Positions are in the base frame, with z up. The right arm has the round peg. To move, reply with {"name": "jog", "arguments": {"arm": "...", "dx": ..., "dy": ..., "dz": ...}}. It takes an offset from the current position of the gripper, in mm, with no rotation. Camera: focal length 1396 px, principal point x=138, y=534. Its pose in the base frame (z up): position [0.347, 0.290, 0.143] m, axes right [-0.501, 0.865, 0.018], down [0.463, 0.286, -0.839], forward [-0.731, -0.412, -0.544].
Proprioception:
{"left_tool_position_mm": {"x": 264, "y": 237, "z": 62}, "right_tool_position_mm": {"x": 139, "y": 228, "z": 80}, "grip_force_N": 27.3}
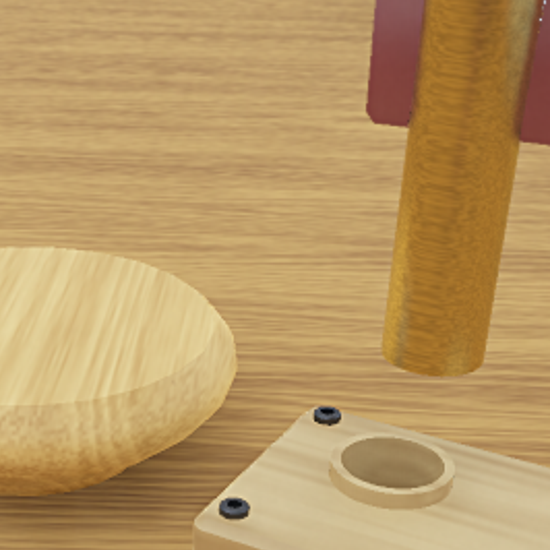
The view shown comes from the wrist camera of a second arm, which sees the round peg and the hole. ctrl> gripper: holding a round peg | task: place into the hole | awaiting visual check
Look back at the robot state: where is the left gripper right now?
{"x": 264, "y": 237, "z": 62}
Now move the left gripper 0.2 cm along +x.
{"name": "jog", "arguments": {"arm": "left", "dx": 2, "dy": 0, "dz": 0}}
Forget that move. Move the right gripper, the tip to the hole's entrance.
{"name": "jog", "arguments": {"arm": "right", "dx": 8, "dy": -2, "dz": -17}}
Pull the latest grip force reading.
27.3 N
